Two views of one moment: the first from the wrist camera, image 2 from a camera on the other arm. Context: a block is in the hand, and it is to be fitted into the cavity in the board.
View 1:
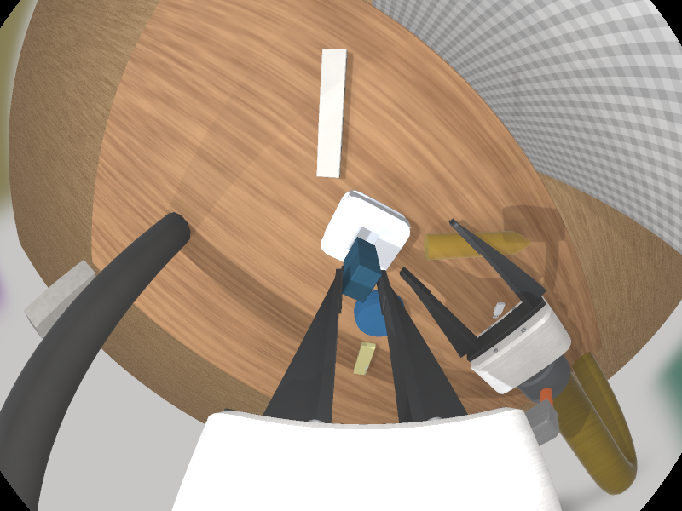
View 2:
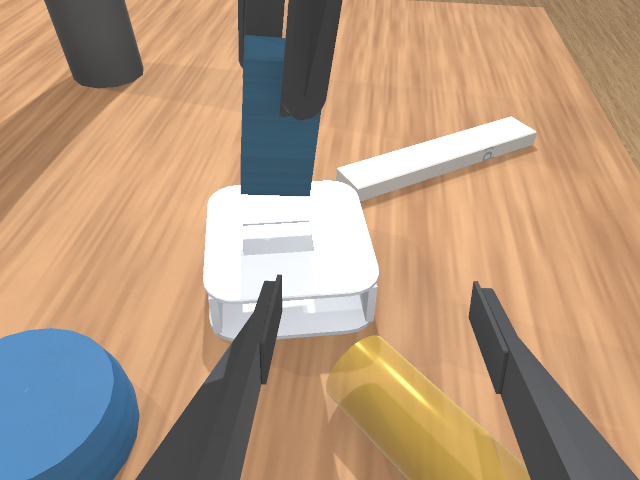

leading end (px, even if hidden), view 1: (359, 252)
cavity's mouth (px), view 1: (364, 243)
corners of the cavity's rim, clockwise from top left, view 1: (361, 226), (380, 236), (365, 258), (348, 250)
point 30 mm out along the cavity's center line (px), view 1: (363, 259)
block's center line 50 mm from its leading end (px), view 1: (361, 284)
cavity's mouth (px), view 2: (277, 235)
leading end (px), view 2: (274, 183)
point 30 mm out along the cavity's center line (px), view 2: (274, 170)
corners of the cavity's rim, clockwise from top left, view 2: (242, 222), (309, 218), (314, 249), (243, 253)
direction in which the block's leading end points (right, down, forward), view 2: [-0.12, 0.75, 0.66]
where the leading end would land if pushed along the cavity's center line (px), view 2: (276, 228)
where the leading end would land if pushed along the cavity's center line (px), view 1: (359, 241)

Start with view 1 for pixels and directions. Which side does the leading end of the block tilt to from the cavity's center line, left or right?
left

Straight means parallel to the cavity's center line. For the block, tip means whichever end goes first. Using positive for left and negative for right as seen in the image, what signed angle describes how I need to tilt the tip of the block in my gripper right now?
-4°

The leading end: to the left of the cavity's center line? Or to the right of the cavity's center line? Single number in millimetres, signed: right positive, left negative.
-4

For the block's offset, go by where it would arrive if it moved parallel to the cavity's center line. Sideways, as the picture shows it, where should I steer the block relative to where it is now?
Further right

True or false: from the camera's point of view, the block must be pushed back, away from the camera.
True

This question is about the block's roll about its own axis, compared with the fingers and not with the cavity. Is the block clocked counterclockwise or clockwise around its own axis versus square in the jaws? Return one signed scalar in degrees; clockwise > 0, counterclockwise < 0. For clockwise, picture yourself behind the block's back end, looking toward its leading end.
26

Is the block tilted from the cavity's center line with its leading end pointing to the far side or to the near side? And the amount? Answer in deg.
far side, 5°
